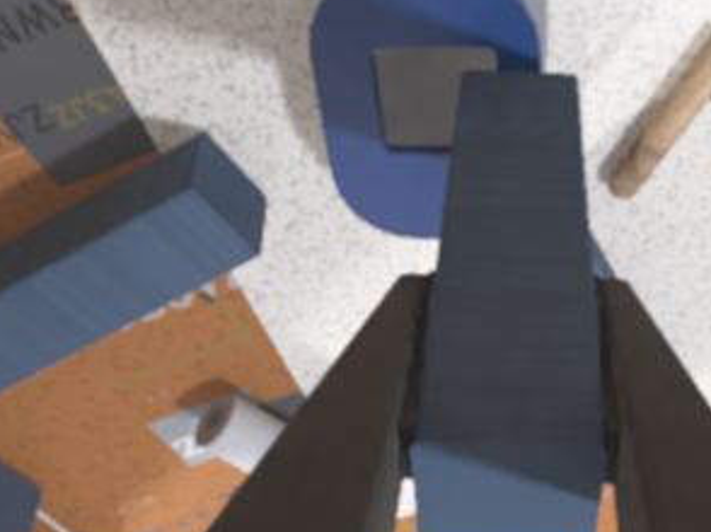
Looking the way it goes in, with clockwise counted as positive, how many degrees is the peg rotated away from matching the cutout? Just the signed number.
+2
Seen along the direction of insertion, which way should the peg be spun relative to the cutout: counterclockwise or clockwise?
It should be spun counterclockwise.
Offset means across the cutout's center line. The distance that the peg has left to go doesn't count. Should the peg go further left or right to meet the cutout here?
left
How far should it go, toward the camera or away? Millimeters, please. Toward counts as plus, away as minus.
+2.4 mm
